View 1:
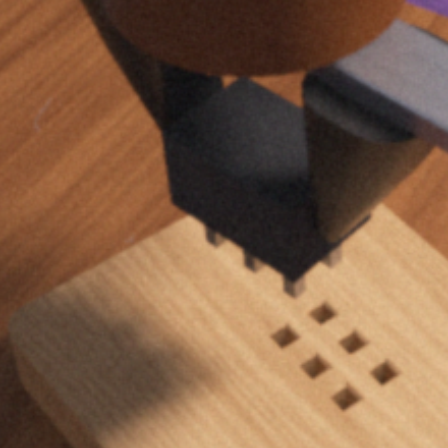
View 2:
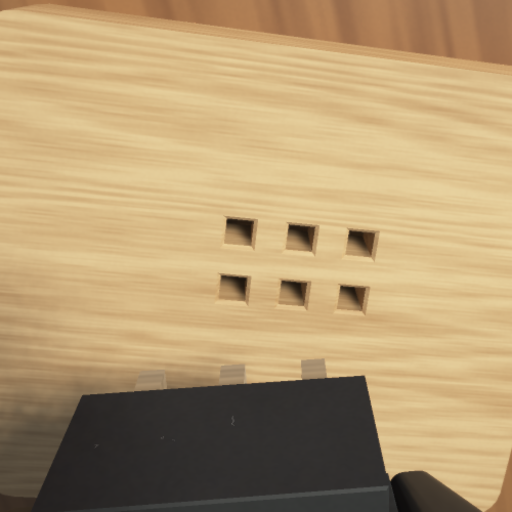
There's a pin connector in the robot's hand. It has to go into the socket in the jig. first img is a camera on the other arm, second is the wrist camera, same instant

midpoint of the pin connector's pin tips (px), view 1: [273, 250]
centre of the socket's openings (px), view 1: [332, 353]
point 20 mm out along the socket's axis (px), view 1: [333, 300]
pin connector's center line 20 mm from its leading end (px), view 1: [268, 187]
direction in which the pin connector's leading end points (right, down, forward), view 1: [0.00, 0.69, 0.72]
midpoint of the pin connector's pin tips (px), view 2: [237, 408]
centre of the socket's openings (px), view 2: [296, 267]
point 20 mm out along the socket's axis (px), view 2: [302, 314]
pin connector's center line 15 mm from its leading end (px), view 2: [231, 475]
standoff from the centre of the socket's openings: 0.0350 m
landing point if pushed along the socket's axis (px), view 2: [241, 306]
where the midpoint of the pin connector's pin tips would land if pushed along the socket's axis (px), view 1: [277, 347]
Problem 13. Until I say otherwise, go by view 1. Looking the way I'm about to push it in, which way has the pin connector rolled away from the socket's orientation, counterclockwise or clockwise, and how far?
Counterclockwise, 10°.
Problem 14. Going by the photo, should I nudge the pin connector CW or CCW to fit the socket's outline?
Nudge it 10° CW.
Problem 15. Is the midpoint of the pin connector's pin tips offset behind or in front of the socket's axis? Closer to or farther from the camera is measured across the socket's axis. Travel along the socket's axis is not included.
behind
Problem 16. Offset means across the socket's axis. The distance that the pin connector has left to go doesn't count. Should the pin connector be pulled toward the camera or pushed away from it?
pulled
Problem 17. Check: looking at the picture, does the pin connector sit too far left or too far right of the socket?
Too far left
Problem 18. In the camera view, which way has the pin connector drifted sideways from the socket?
To the left
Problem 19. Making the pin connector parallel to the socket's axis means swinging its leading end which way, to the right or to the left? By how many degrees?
1 deg left
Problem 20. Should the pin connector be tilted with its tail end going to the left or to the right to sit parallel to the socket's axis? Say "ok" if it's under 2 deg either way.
ok
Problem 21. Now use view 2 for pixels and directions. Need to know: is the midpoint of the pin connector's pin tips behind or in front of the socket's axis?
behind
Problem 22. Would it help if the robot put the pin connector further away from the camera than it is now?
No
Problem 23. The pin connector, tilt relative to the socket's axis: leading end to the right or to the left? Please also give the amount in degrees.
1 deg right
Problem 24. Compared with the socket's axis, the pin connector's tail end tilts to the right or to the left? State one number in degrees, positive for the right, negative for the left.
-1
